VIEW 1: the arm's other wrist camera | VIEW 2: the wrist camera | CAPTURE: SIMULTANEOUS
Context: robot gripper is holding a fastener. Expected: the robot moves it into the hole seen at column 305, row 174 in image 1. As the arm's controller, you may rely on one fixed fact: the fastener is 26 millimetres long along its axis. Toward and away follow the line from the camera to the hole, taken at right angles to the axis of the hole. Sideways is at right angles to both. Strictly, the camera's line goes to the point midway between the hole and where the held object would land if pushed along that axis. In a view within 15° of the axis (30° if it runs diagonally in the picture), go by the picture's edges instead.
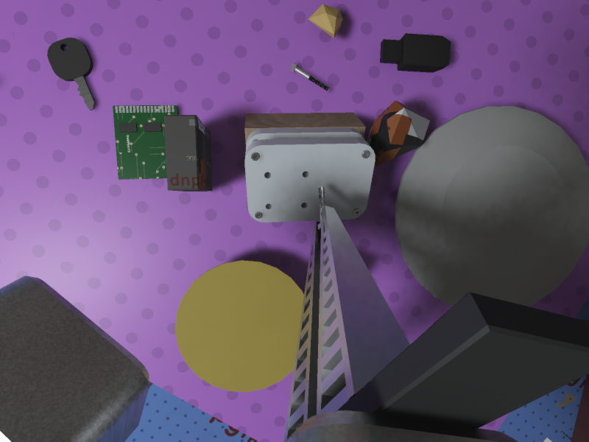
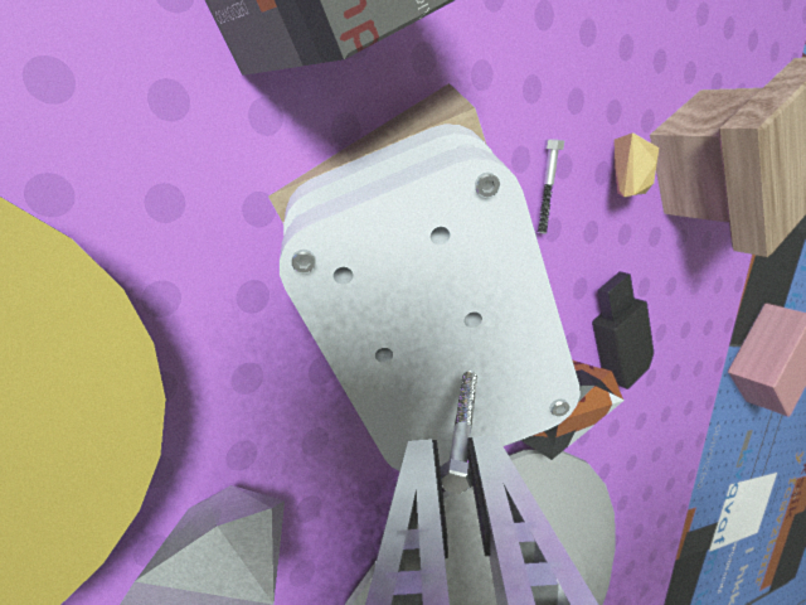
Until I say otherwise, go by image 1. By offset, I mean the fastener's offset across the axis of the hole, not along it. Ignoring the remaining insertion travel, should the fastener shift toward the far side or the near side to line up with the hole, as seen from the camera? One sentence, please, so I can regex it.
It should shift toward the near side.
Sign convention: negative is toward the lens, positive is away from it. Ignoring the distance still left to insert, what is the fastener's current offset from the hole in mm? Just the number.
6.7
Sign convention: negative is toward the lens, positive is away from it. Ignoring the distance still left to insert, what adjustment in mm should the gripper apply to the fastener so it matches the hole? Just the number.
-6.7
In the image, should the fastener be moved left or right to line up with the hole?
Left
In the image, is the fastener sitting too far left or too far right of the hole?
Right
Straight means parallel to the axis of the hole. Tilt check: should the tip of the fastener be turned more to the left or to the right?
left
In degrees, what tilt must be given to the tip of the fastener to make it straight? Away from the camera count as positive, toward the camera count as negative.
+15°
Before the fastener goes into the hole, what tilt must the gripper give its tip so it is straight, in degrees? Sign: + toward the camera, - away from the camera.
-15°
